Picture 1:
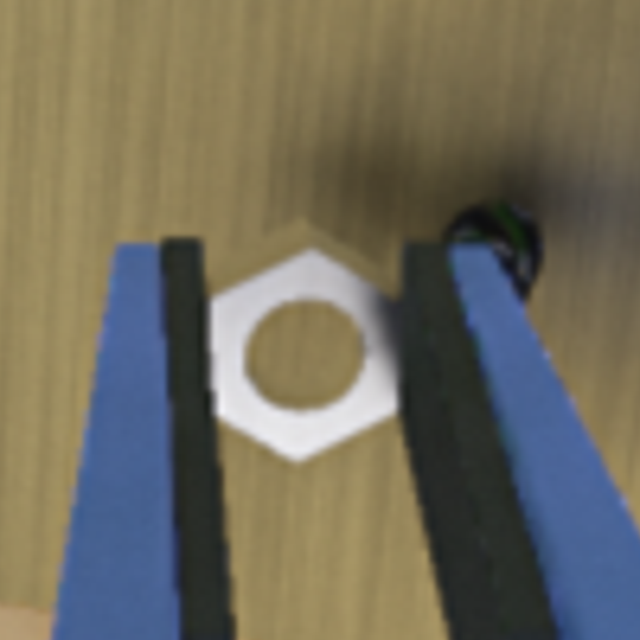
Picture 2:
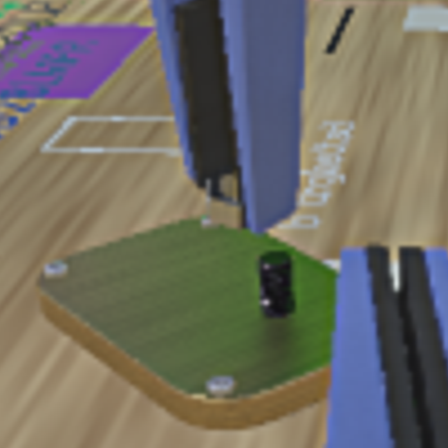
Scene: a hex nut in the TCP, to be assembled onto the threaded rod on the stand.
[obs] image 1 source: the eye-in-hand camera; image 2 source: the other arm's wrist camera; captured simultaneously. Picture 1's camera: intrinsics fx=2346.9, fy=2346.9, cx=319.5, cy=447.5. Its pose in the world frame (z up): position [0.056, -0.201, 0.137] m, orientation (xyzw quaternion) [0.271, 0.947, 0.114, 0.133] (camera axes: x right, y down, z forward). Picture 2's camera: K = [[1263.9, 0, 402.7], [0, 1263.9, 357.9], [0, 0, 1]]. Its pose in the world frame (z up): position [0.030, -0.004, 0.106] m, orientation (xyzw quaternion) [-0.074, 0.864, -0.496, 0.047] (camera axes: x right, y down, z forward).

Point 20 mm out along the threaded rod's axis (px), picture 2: (267, 142)
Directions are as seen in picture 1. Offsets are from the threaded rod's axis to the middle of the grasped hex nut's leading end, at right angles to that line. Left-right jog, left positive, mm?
-8.4 mm
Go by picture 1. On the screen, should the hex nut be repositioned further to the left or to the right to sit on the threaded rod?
It should be repositioned further to the right.
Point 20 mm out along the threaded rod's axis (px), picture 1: (414, 389)
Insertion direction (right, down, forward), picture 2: [0.01, 0.86, 0.50]
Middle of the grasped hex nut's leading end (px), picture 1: (292, 320)
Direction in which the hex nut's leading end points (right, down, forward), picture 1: [-0.13, -0.40, 0.91]
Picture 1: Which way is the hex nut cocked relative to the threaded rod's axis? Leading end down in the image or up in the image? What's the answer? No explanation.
Up
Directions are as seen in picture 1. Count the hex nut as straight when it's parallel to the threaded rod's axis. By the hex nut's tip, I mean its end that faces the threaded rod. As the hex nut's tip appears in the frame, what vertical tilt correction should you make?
Tip tilted down
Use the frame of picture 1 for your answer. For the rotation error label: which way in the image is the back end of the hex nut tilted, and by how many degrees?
Right, 18.4°
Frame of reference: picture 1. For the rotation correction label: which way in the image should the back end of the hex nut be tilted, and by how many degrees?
Left, 18.4°
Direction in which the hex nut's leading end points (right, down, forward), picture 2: [-0.14, 0.66, 0.74]
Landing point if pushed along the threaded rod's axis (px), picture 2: (239, 243)
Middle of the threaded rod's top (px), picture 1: (471, 290)
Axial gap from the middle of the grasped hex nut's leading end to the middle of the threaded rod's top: 6.3 mm
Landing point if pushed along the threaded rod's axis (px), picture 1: (315, 292)
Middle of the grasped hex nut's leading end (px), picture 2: (236, 209)
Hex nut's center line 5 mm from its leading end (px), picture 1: (304, 355)
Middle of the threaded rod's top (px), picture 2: (274, 257)
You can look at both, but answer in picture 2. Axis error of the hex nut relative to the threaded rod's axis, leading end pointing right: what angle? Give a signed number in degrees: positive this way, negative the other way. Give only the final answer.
-6.1
